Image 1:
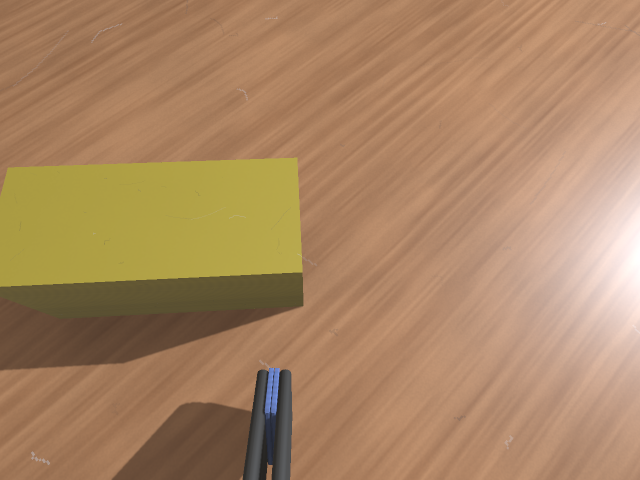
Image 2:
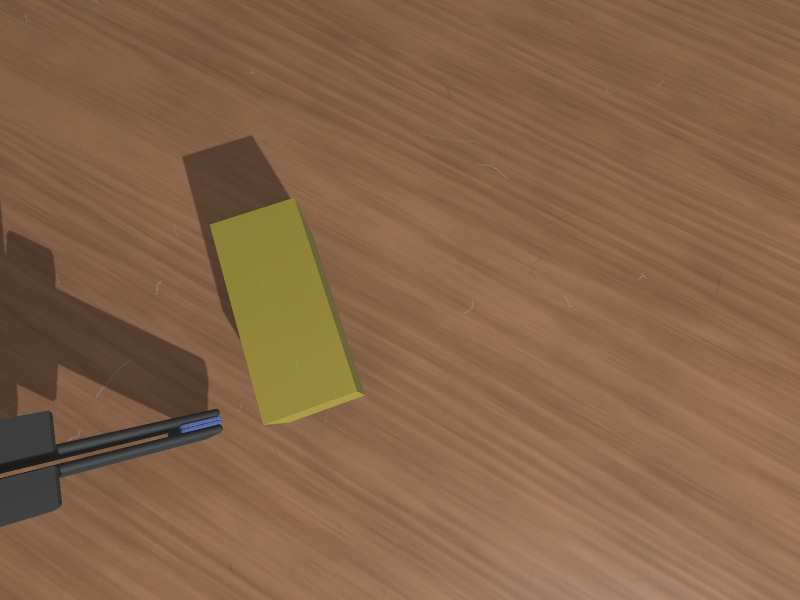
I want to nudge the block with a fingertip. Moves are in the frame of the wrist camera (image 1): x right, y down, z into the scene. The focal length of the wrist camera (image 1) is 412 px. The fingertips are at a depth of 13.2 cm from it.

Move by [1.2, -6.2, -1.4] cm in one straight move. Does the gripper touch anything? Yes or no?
Yes

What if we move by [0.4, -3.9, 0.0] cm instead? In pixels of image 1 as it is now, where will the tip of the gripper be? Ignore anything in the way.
[287, 271]

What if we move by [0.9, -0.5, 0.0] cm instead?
[302, 378]
